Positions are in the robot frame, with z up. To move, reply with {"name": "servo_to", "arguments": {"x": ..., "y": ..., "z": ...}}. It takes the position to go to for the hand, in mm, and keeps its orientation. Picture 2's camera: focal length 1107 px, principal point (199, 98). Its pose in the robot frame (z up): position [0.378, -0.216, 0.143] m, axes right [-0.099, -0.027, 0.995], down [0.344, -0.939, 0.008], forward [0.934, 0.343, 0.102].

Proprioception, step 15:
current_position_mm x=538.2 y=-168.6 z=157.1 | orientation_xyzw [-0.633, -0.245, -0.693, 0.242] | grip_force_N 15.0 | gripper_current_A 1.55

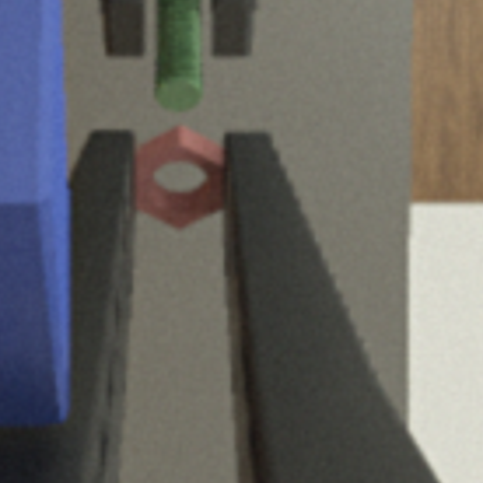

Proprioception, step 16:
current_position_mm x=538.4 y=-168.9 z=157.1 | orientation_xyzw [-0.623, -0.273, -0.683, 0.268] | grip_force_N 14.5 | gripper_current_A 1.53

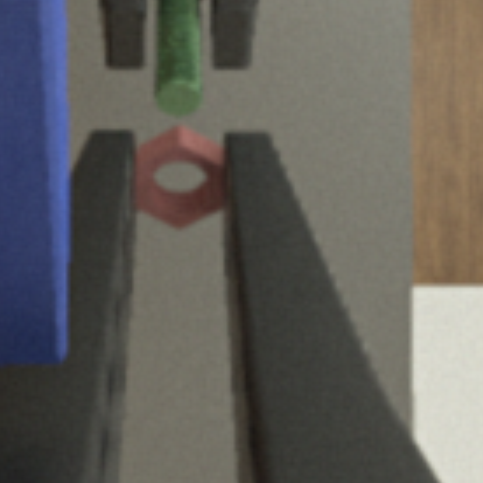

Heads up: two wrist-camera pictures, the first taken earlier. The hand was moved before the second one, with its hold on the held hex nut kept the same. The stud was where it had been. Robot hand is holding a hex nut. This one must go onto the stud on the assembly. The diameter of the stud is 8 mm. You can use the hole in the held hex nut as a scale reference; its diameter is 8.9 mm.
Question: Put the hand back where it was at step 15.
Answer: {"name": "servo_to", "arguments": {"x": 538.2, "y": -168.6, "z": 157.1}}

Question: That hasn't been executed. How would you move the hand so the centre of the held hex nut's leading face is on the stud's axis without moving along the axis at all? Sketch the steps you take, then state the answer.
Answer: Now at x=538.4 y=-168.9 z=157.1
Move by x=-1.8 y=1.0 z=-0.3
x: 538.4 - 1.8 = 536.6
y: -168.9 + 1.0 = -167.9
z: 157.1 - 0.3 = 156.8
=> {"name": "servo_to", "arguments": {"x": 536.6, "y": -167.9, "z": 156.8}}
